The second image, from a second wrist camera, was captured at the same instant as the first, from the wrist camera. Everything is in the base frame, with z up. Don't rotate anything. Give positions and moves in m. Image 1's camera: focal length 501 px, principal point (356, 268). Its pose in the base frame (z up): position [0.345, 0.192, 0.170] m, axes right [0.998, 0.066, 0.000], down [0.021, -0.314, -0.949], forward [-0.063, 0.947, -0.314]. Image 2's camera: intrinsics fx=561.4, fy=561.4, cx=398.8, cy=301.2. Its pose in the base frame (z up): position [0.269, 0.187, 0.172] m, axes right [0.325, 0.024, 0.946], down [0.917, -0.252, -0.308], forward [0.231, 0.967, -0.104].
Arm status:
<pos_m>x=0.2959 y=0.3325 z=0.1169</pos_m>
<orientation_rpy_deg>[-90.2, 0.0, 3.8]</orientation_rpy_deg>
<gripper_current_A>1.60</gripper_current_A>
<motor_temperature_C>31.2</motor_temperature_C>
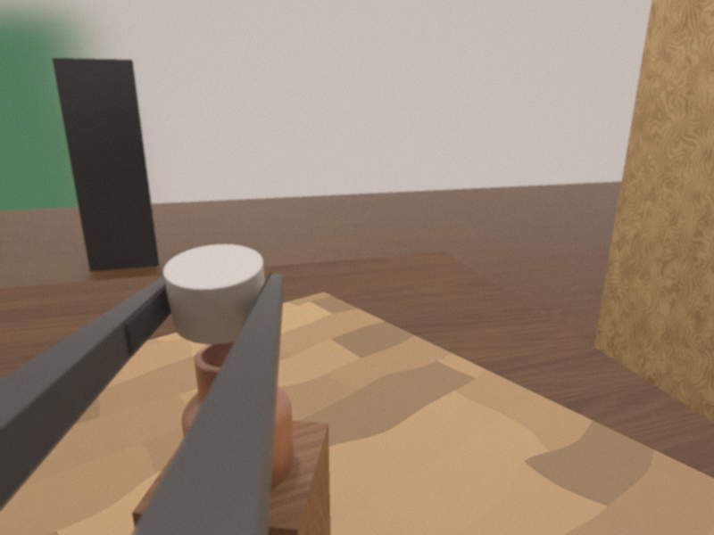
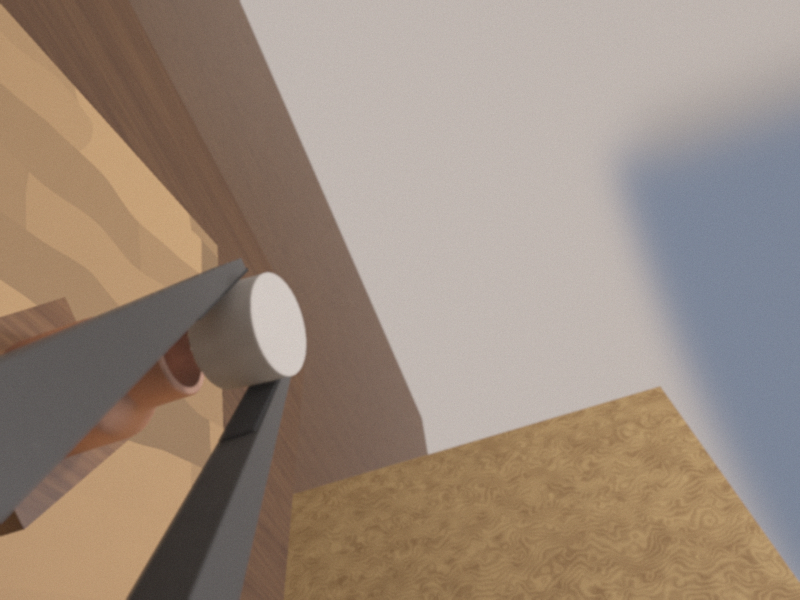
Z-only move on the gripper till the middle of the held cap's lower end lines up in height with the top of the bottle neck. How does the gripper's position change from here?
x=0.0000 y=0.0000 z=-0.0132
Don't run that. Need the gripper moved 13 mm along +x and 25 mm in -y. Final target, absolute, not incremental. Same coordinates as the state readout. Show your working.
Now at x=0.2959 y=0.3325 z=0.1169
Move by x=0.0130 y=-0.0250 z=0.0000
x: 0.2959 + 0.0130 = 0.3089
y: 0.3325 - 0.0250 = 0.3075
z: 0.1169 + 0.0000 = 0.1169
Final answer: x=0.3089 y=0.3075 z=0.1169
